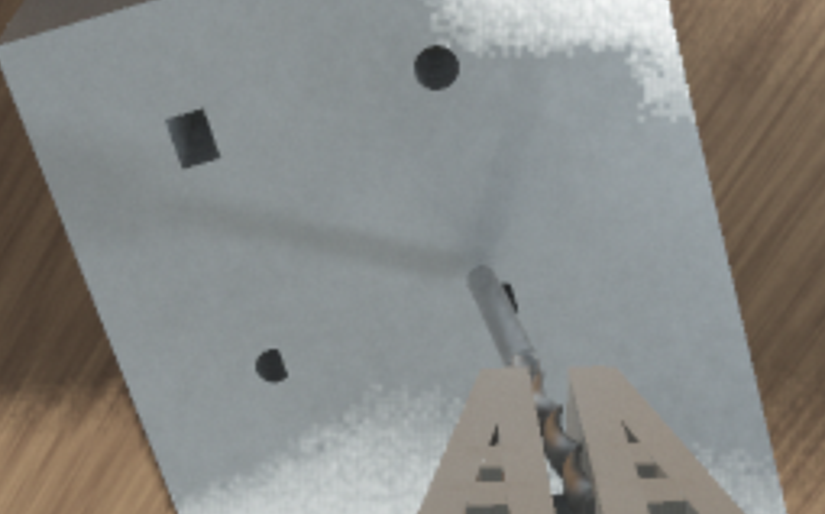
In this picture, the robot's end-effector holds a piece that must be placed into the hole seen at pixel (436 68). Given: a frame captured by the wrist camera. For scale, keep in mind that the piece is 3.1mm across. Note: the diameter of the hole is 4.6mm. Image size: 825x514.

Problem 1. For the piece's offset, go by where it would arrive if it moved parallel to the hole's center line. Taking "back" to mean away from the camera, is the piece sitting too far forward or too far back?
too far back

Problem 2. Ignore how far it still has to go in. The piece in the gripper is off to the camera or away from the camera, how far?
Away from the camera, 22.1 mm.

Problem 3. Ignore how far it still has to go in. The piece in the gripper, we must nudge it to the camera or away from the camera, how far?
To the camera, 22.1 mm.

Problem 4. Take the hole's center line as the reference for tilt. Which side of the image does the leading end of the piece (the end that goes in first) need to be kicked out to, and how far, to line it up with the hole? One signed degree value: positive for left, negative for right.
-5°

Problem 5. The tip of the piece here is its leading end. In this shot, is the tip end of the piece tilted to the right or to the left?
It's tilted to the left.

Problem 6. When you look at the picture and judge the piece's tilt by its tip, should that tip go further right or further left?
The tip should go further right.

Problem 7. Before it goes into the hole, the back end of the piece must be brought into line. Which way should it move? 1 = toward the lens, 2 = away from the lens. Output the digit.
2
